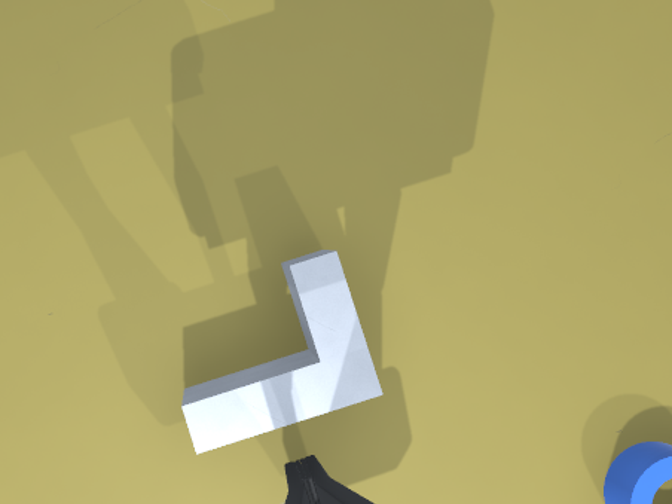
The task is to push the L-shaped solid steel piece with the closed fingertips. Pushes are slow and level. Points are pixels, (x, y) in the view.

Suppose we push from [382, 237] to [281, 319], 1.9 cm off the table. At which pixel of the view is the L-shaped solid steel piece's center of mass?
[293, 361]

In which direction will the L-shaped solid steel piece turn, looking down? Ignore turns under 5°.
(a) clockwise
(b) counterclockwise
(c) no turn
b
